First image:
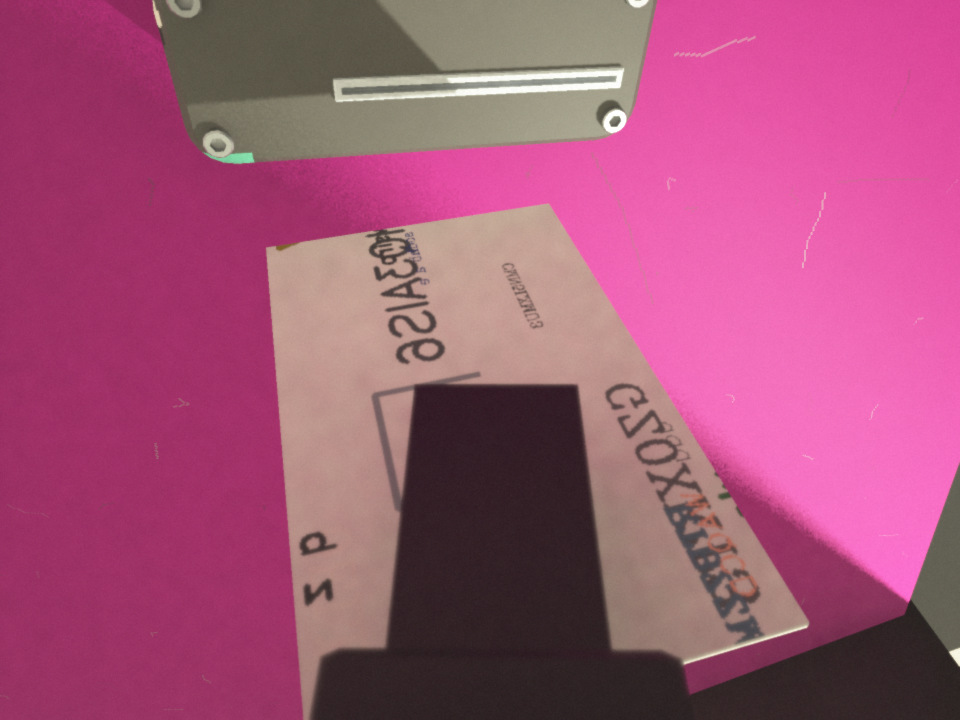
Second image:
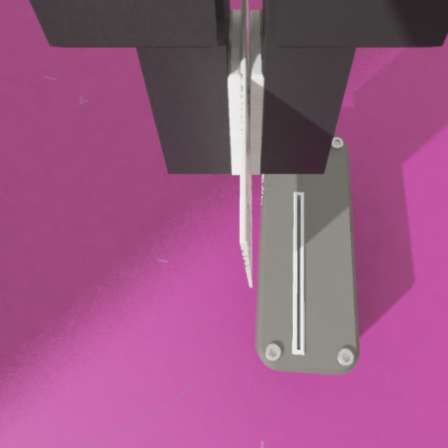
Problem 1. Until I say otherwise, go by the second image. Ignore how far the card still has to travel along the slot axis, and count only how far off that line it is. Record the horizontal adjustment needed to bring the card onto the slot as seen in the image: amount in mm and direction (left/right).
18 mm right
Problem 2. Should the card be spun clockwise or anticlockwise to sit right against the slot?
clockwise
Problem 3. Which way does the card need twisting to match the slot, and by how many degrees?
Clockwise, 3°
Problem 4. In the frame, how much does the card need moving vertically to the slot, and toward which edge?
18 mm, toward the bottom edge
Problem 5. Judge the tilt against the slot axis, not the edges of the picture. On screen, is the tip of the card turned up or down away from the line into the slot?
up
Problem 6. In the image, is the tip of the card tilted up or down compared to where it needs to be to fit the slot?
up
